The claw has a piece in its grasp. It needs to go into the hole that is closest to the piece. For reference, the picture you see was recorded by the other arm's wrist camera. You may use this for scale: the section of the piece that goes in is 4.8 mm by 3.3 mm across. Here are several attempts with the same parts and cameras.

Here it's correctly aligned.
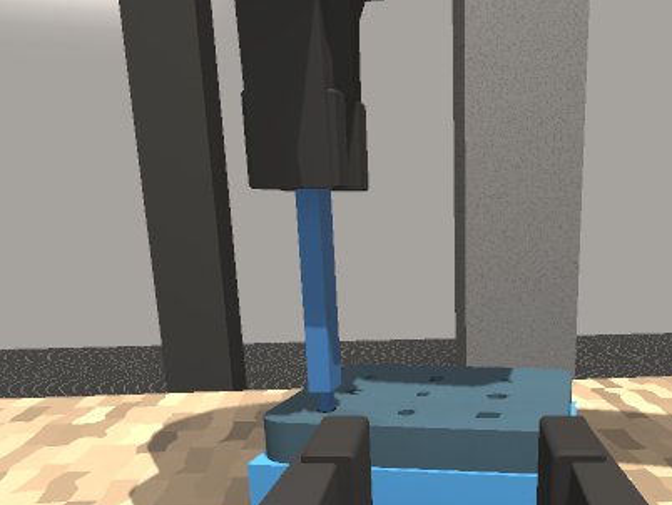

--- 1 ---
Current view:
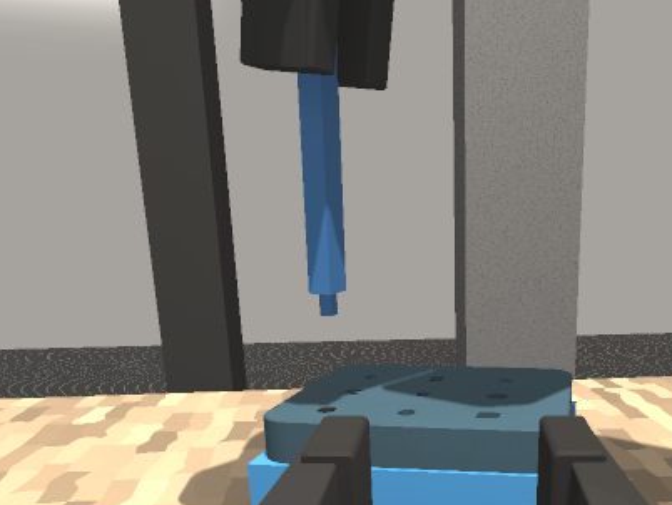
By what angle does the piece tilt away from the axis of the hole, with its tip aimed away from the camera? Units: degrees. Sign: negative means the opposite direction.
2

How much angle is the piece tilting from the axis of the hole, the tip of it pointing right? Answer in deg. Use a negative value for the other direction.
-1

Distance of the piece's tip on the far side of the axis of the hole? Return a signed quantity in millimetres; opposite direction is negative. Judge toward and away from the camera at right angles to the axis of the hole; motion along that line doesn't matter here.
0.8

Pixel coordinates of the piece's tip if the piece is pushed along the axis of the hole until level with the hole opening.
[334, 408]

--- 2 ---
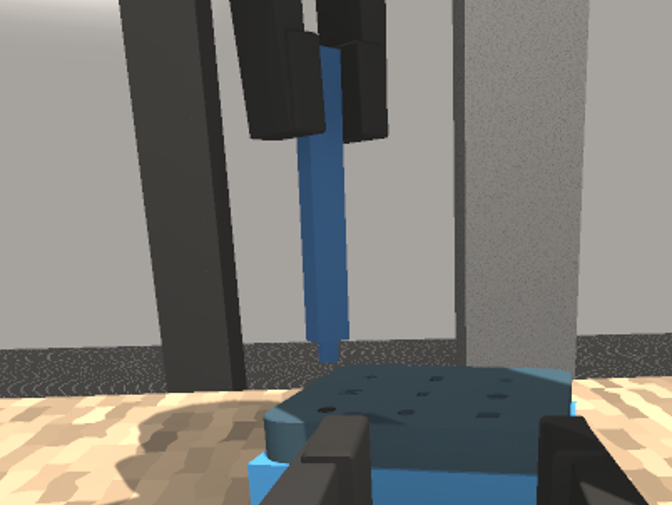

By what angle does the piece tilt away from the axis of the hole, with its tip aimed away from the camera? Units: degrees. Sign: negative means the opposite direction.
0

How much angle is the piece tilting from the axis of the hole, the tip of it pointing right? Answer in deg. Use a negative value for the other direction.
-1

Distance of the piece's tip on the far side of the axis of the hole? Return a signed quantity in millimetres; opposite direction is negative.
3.1

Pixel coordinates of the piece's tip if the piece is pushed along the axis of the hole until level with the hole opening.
[331, 406]

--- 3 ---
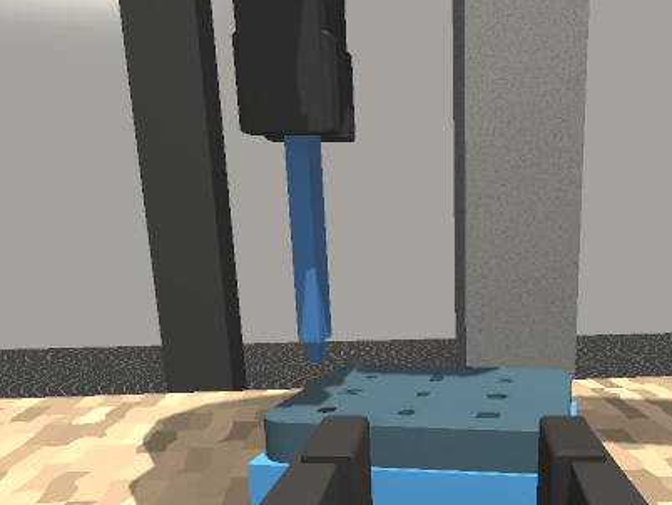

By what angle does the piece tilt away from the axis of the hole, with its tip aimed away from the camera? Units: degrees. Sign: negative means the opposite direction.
0

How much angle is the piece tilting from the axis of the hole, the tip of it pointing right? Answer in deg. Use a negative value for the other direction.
0

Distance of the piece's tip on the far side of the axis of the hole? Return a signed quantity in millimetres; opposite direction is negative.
4.1

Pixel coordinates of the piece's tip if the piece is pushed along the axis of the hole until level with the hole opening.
[319, 406]
